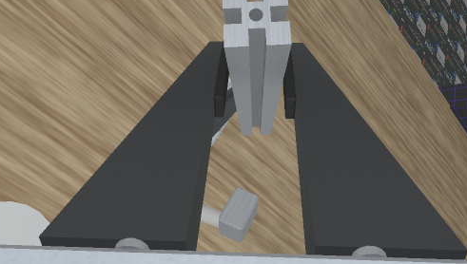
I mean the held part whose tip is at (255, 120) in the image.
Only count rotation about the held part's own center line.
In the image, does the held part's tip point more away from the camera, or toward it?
Away
